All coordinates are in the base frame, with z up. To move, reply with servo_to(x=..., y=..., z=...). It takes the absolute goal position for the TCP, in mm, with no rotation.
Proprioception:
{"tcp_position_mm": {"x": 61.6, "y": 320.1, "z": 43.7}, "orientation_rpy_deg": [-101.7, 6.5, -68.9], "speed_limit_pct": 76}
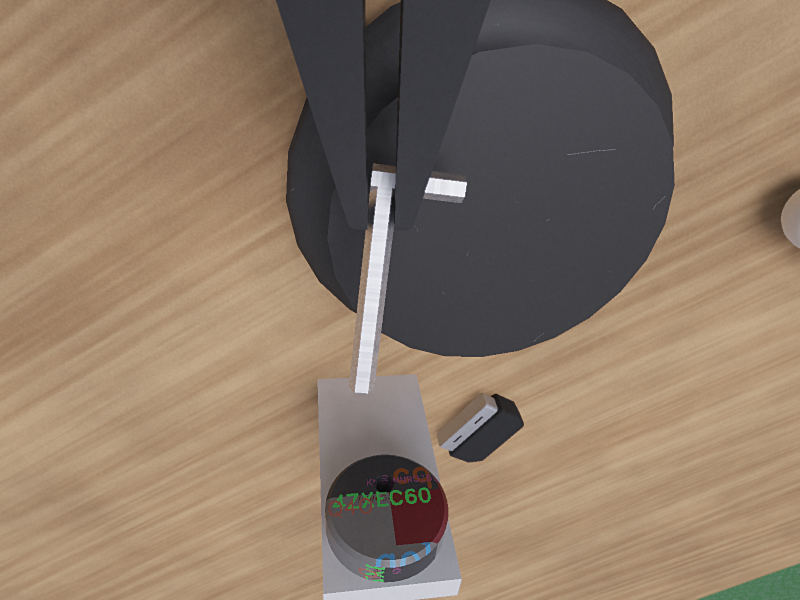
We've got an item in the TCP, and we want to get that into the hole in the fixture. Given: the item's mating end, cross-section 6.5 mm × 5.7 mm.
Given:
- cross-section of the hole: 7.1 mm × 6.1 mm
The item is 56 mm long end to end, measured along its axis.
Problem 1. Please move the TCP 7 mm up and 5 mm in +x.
servo_to(x=66.6, y=320.1, z=50.7)

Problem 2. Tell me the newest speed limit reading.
76%
